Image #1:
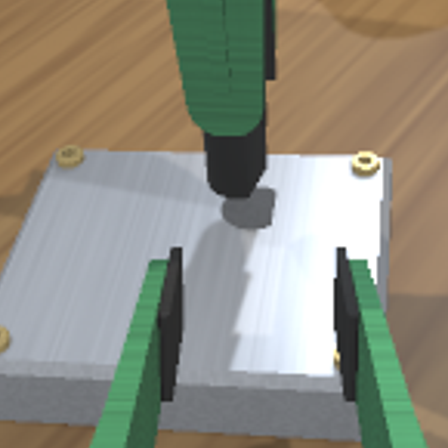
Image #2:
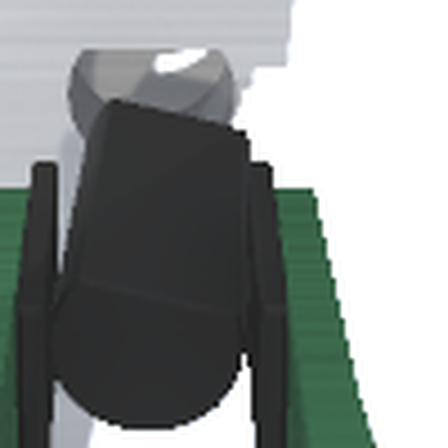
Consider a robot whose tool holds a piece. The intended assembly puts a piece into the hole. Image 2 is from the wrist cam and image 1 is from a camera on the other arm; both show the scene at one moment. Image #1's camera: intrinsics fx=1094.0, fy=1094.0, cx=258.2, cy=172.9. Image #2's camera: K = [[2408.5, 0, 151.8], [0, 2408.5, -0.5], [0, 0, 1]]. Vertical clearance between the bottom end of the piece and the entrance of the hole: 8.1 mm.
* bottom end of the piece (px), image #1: (241, 180)
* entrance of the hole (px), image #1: (254, 207)
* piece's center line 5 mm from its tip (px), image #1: (239, 159)
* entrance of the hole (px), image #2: (151, 94)
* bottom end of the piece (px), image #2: (168, 154)
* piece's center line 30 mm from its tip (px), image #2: (148, 323)
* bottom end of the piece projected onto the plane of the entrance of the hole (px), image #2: (168, 117)
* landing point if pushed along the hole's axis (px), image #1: (243, 211)
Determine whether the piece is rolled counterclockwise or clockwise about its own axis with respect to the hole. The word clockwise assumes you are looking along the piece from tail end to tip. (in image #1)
clockwise
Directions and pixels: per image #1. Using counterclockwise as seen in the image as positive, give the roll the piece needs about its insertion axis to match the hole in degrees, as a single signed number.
12.9
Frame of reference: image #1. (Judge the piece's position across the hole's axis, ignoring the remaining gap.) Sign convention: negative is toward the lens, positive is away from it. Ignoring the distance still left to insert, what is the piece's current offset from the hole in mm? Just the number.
-1
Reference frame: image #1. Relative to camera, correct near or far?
Far
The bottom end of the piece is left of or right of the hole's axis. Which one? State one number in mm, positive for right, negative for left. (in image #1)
-2
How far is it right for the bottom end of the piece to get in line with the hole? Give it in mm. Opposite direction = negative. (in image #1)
2
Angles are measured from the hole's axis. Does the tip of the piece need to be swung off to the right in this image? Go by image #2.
No.
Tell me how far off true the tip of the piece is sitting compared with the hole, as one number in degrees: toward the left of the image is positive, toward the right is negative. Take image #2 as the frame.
-3.0°
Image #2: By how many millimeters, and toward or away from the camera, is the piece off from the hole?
2 mm away from the camera.
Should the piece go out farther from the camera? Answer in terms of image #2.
No
